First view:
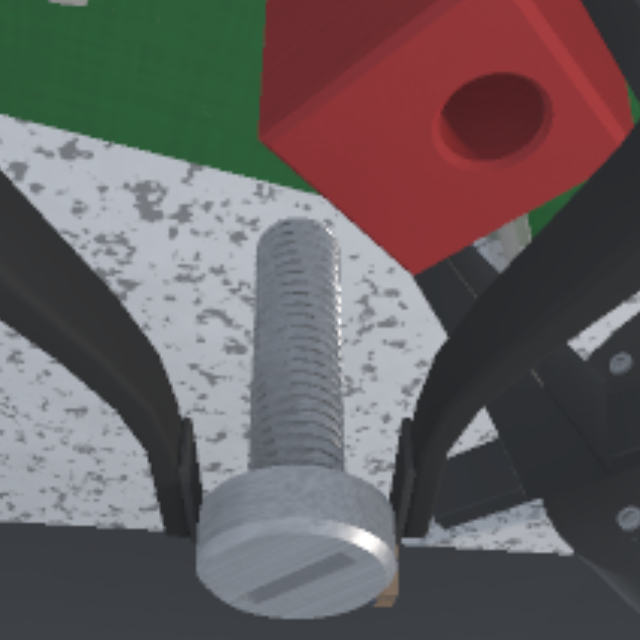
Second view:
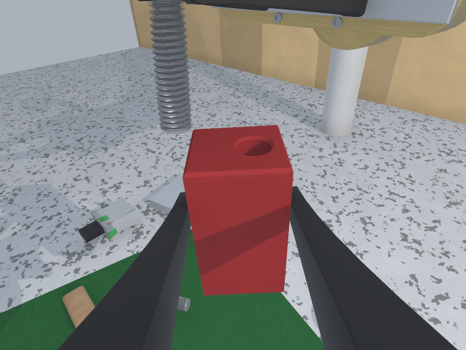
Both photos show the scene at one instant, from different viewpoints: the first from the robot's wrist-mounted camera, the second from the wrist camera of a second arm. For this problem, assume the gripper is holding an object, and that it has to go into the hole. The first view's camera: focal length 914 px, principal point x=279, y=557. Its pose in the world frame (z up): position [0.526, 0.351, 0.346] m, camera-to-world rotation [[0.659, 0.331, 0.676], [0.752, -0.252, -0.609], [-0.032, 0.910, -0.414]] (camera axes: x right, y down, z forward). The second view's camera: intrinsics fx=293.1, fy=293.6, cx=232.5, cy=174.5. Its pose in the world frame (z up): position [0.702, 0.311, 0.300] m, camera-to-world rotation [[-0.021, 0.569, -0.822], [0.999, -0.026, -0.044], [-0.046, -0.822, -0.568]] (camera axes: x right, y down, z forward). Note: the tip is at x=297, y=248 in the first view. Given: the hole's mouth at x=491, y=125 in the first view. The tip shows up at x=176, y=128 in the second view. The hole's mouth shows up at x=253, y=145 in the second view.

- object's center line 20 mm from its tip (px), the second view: x=172, y=73
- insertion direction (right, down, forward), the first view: [0.04, -0.91, 0.41]
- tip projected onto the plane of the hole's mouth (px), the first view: x=298, y=214
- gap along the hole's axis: 6.5 mm
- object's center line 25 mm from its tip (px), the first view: x=297, y=384

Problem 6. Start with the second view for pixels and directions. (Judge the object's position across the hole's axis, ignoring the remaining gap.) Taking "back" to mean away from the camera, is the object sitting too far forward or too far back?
too far back

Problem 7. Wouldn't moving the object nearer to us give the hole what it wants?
Yes

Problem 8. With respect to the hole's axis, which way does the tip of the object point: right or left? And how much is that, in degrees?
left, 5°
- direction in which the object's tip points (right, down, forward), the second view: [-0.03, 0.85, 0.52]
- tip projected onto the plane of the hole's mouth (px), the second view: x=178, y=143
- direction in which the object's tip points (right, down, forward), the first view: [0.01, -0.87, 0.50]

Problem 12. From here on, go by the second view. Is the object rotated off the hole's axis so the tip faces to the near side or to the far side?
near side

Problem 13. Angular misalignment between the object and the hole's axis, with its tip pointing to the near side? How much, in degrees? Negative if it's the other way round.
3
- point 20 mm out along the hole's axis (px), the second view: x=253, y=93
